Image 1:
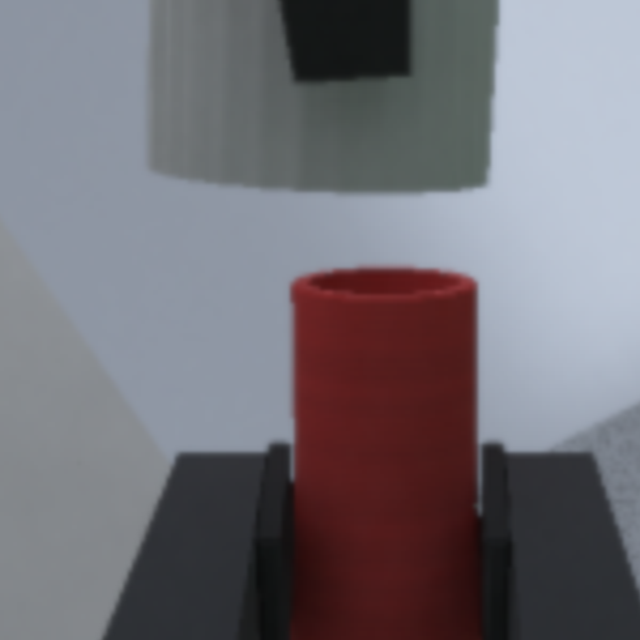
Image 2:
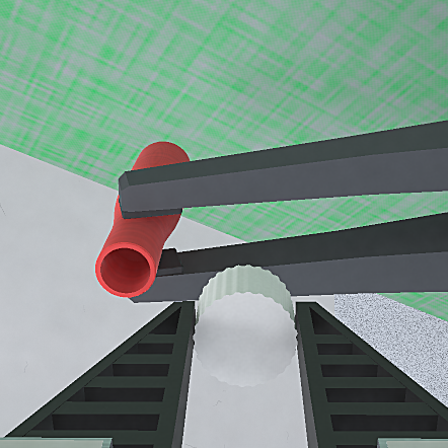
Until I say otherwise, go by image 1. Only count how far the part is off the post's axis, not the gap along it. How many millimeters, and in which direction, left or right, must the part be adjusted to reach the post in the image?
4.1 mm, right
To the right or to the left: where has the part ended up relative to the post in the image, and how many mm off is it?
To the left, 4.1 mm
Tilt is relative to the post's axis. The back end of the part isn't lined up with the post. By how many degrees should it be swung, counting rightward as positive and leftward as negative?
-3°
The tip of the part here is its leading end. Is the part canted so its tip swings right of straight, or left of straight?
Left
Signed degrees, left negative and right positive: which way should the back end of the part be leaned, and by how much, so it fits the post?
-3°
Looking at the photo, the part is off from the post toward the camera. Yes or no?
Yes
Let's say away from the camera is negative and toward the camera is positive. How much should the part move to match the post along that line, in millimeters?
-25.8 mm
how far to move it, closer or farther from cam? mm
farther, 25.8 mm
